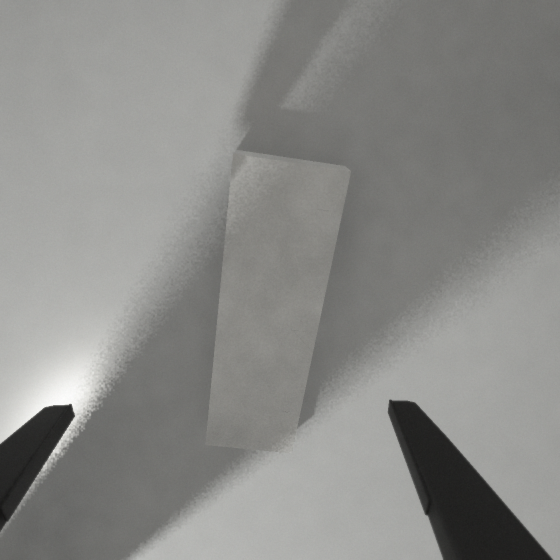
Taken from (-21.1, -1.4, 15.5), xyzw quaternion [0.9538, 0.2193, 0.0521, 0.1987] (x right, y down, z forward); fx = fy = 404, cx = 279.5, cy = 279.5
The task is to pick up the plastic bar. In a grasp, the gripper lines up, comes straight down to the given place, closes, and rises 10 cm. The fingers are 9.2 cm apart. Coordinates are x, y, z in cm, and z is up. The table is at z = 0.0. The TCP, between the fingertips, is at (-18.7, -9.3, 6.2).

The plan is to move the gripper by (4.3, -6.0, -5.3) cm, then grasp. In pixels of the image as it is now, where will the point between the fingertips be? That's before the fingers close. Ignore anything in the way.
(275, 451)

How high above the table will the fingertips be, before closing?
1.0 cm

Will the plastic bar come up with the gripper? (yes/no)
no

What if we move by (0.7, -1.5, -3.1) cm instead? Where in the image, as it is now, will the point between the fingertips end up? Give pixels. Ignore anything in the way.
(239, 386)

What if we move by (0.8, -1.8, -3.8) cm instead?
(241, 380)
